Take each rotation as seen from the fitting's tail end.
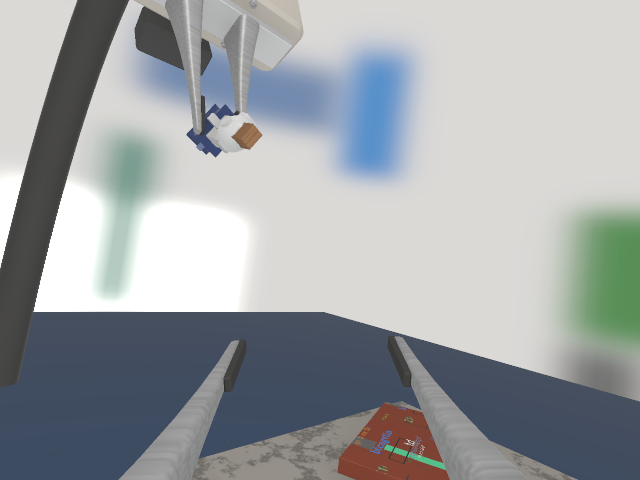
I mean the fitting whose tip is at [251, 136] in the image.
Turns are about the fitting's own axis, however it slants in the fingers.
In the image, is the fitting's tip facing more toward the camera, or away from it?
Toward
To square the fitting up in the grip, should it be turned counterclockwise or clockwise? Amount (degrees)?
27° clockwise
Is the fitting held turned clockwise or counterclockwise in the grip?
Counterclockwise
